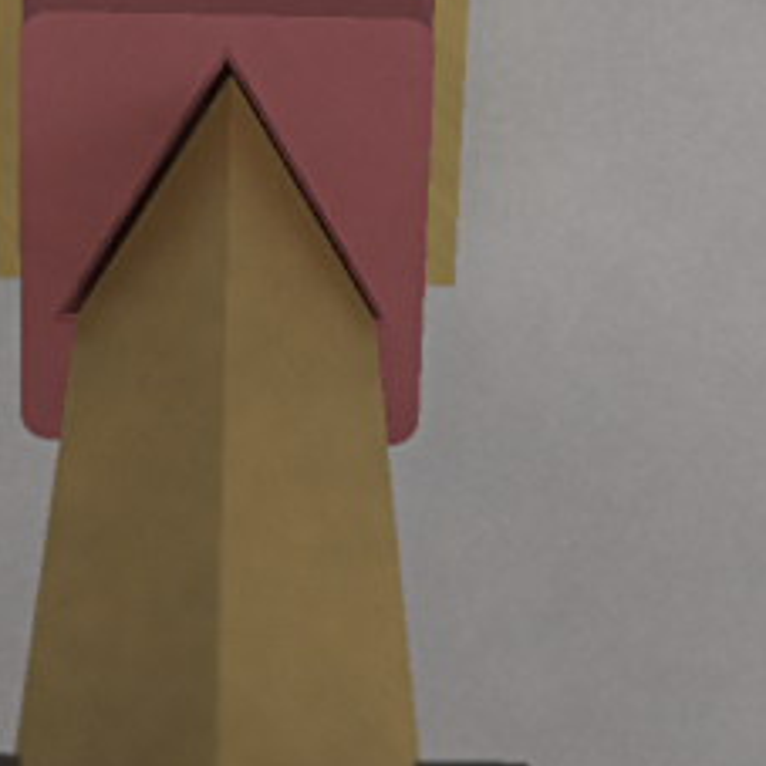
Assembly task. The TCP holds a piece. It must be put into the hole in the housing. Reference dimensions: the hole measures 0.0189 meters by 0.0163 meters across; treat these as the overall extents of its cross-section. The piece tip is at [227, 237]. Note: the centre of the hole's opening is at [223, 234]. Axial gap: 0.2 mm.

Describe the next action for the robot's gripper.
It's lined up and straight, so push it straight in.
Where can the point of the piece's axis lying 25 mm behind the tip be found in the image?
[224, 425]
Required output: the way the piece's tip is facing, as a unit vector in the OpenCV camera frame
[-0.01, -0.31, 0.95]
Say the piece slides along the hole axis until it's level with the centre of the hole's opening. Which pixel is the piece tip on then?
[227, 236]
